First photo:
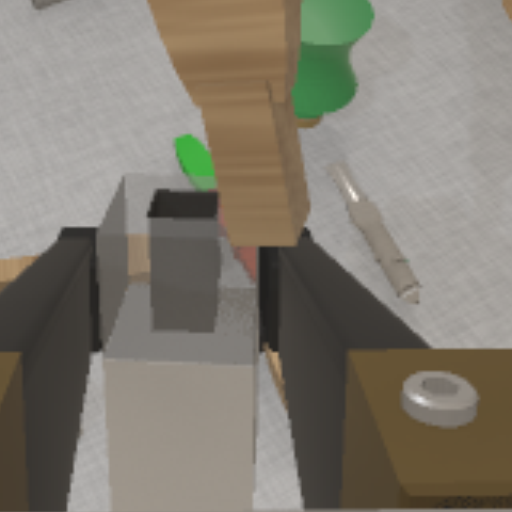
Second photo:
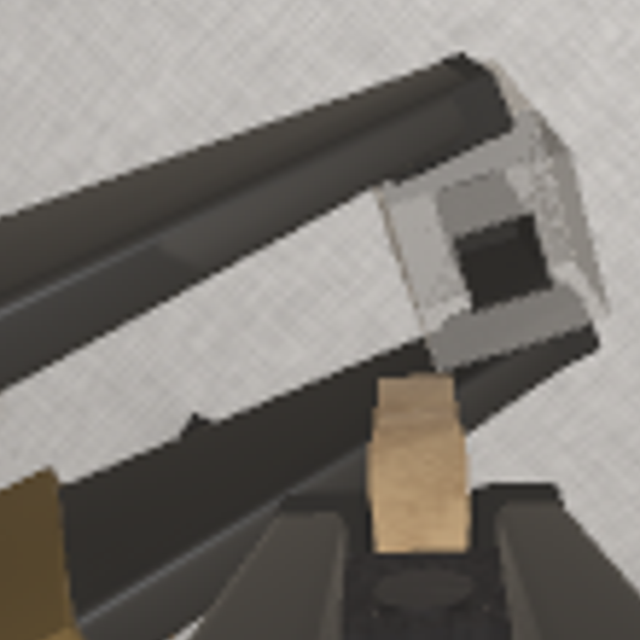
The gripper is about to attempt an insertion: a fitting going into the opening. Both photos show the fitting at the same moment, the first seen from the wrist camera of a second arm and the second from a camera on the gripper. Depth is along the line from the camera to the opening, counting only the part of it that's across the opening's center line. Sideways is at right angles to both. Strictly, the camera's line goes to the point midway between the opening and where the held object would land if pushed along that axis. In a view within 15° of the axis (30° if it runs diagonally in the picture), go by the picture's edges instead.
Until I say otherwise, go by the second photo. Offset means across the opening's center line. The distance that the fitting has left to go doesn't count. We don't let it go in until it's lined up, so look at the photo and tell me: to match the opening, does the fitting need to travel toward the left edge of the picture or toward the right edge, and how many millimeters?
Toward the right edge, 15.8 mm
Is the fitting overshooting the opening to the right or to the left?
left
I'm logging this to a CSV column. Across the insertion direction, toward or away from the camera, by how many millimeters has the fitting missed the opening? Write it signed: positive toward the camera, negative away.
-11.1
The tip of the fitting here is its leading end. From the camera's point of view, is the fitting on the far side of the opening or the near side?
The far side
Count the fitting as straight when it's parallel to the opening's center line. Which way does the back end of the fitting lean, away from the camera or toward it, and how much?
Toward the camera, 11 degrees.
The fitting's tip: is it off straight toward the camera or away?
Away, by 11°.
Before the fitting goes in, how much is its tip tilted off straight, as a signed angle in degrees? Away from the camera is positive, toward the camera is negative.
+11°
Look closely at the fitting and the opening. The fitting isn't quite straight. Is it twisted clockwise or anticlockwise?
clockwise
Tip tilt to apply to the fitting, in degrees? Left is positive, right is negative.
+3°
